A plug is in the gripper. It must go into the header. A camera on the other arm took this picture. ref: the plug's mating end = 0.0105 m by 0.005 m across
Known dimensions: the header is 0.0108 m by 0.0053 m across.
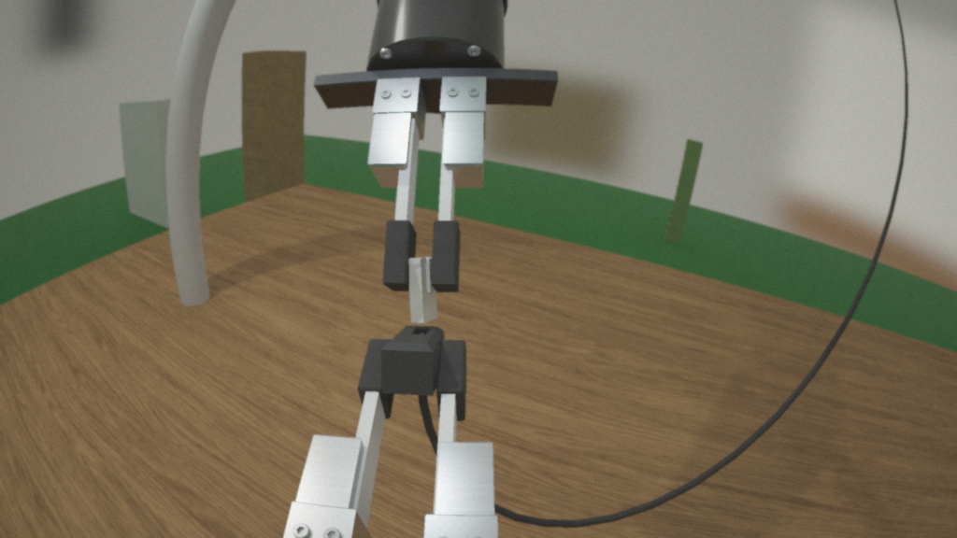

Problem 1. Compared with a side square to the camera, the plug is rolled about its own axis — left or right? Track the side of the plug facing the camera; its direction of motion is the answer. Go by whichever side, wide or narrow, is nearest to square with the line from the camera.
Left
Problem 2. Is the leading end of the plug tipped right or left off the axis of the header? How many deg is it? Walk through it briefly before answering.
Leading end at (424, 321)
20 mm back along its center line: (421, 266)
If it were straight, that would be at (424, 265)
The difference has a component of 3.2 px left
At about 2.79 px/mm, that's 3.2 / 2.79 = 1.1 mm
Its tail end leans asin(1.1 / 20) = 3° that way, so its leading end points right
Answer: 3° right
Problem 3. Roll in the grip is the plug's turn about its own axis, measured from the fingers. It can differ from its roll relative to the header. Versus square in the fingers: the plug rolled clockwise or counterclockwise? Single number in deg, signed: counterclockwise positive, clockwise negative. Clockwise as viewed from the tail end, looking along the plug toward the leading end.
-20
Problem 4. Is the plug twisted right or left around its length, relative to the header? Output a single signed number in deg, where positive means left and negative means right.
20
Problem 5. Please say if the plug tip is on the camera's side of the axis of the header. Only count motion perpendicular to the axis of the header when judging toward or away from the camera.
No
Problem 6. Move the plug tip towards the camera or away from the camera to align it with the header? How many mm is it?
7.6 mm towards
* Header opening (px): (420, 331)
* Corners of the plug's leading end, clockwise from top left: (411, 323), (425, 318), (437, 319), (423, 324)
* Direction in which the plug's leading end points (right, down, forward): [0.04, 1.00, 0.04]
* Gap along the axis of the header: 2.2 mm
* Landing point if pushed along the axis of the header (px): (424, 327)
